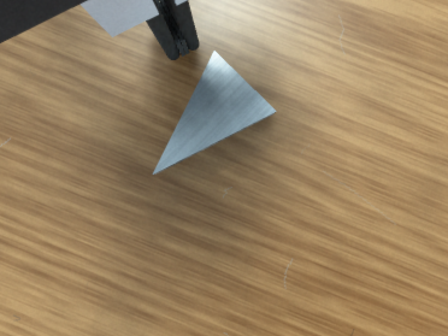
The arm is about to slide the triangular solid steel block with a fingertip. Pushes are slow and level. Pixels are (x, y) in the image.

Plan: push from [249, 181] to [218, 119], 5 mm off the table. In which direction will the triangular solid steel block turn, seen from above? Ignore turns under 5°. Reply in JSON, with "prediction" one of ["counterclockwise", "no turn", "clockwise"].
{"prediction": "no turn"}
